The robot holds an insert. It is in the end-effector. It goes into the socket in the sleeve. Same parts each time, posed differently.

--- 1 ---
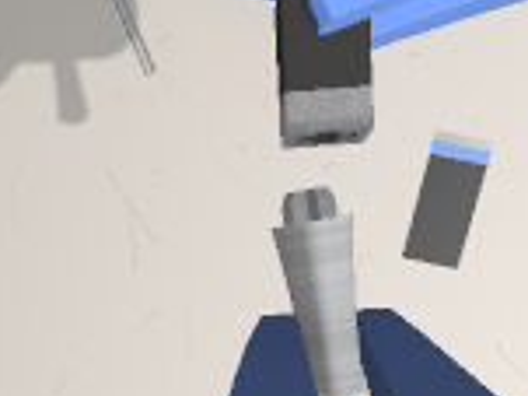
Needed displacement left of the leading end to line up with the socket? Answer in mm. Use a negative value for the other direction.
-3.7
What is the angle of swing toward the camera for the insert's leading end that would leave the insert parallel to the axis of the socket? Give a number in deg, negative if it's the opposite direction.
-6

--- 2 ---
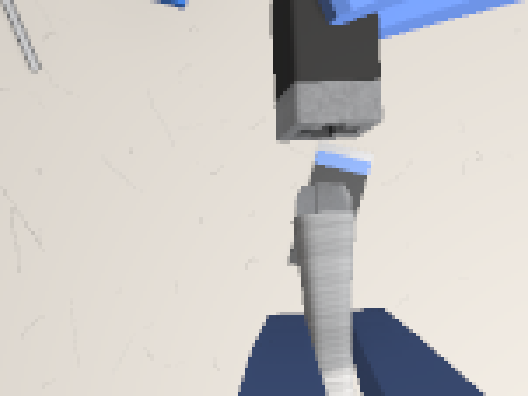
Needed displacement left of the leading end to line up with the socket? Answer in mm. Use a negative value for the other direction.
-1.5
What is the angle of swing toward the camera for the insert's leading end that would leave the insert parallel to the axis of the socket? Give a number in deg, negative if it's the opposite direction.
0

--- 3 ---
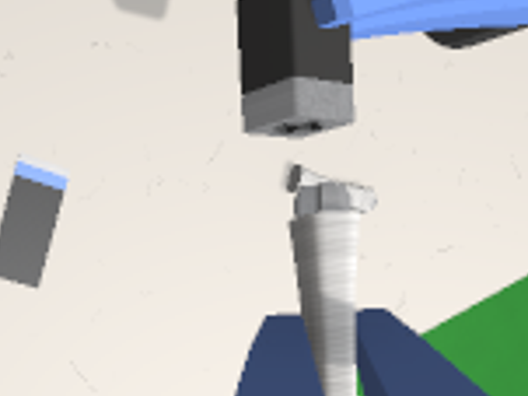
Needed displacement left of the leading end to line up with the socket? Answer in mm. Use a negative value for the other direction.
3.7
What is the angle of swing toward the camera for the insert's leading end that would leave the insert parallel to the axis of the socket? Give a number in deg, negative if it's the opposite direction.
0

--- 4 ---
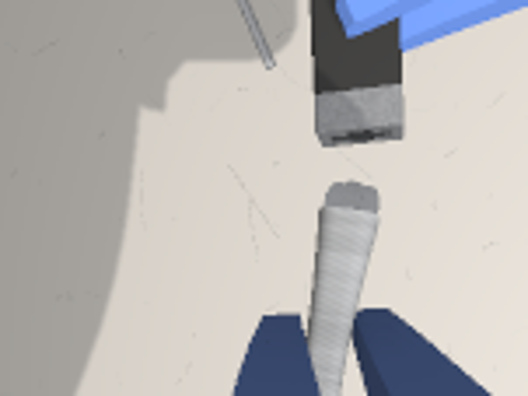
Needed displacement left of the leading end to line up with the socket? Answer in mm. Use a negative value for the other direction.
-1.4
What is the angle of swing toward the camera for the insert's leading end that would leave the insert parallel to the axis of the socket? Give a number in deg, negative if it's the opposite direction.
5

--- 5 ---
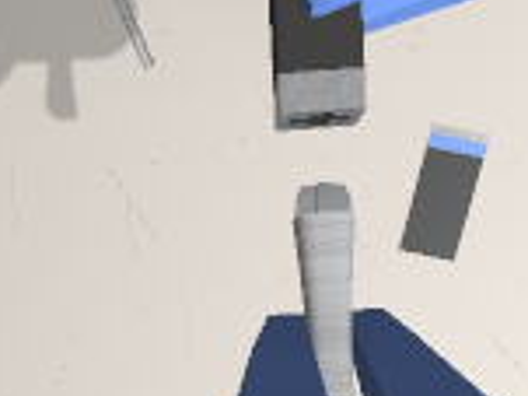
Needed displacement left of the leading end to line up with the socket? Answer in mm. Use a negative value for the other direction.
0.0
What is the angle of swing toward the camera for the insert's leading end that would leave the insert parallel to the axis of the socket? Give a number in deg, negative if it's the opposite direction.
0
